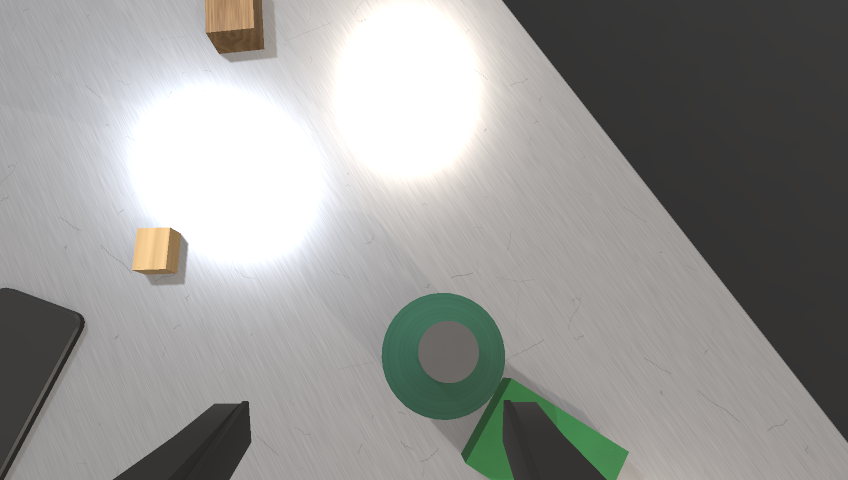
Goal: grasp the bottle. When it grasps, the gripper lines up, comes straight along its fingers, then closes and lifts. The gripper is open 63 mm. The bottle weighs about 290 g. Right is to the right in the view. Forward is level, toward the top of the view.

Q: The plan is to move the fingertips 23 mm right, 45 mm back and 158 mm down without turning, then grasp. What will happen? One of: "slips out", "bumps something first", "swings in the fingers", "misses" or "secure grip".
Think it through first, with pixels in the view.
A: Open fingertips: [383, 477] and [498, 477]
Their height above the table: 85 mm
Way in: clear.
Between the pads: nothing. They close 29 mm to the side of it.
Answer: misses

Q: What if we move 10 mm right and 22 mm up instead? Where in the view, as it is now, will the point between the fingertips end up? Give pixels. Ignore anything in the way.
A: [415, 431]

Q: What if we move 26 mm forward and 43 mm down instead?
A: [389, 329]

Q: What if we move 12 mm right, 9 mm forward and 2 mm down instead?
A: [426, 382]

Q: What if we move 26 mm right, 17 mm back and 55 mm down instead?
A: [462, 454]
